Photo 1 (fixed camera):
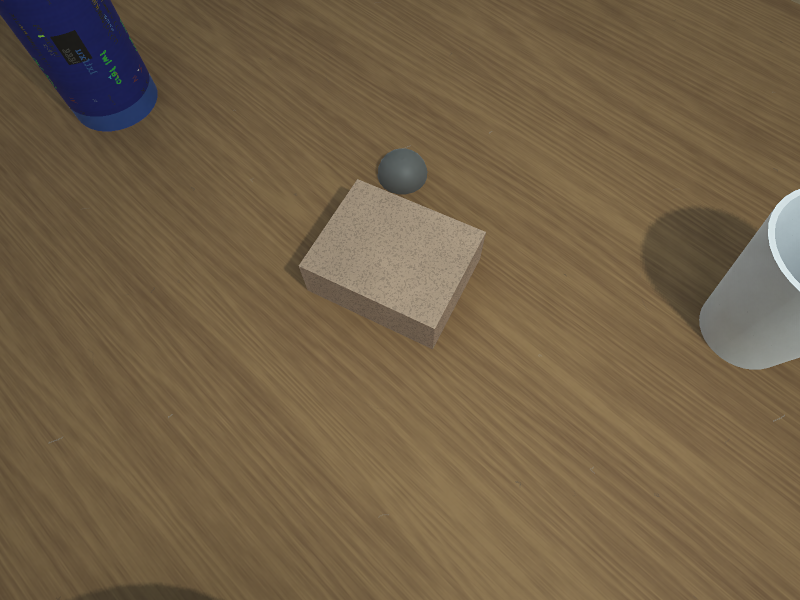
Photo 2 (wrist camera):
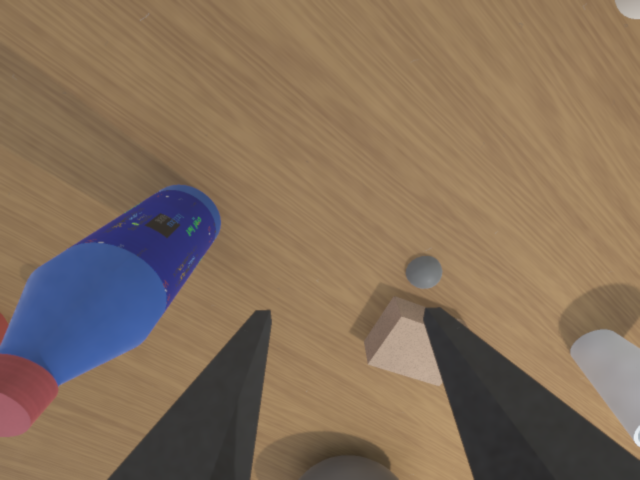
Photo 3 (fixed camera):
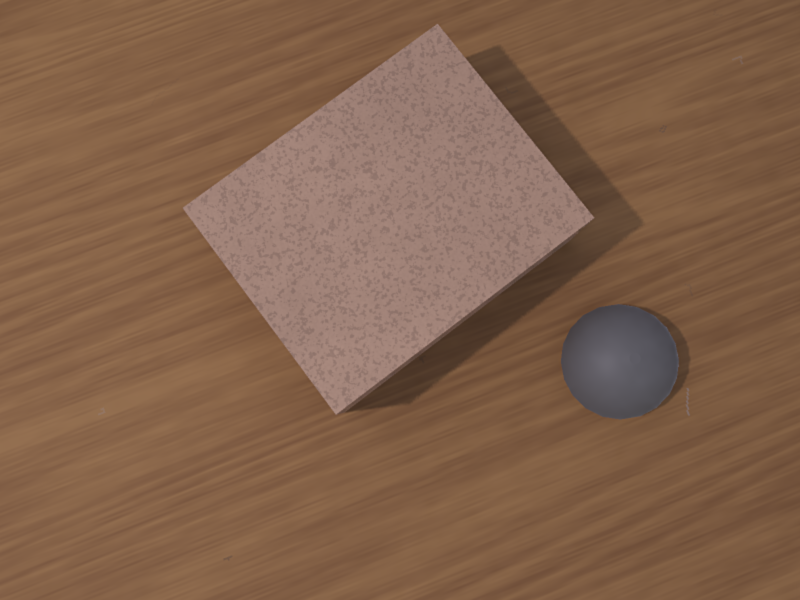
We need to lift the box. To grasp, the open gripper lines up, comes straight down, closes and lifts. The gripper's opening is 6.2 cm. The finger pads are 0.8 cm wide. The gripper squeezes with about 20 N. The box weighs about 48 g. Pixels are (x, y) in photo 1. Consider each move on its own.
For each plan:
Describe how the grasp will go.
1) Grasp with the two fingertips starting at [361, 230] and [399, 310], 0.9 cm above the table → A finger hits the box on the way in.
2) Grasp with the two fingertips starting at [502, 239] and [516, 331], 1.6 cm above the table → The fingers miss it, and close on air.
